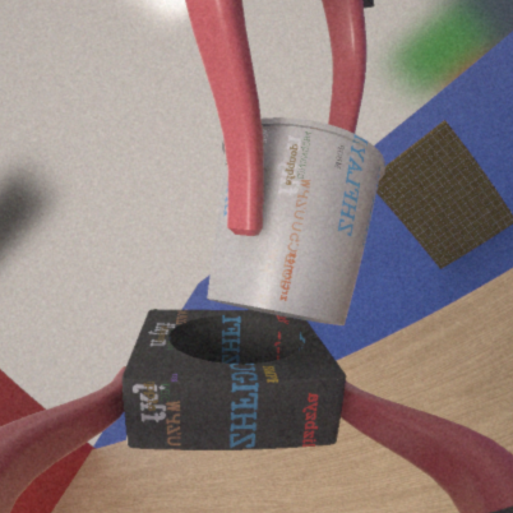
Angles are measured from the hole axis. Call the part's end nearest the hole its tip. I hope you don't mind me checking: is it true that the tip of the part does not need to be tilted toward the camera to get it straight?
Yes
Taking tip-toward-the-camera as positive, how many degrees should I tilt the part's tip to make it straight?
-19 degrees
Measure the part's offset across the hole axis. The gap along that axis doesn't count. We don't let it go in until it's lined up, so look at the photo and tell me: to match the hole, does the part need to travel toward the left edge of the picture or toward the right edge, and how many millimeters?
Toward the left edge, 12.9 mm
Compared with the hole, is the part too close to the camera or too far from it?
Too close
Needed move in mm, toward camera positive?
-8.2 mm
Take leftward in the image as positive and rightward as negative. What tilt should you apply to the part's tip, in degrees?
-9°
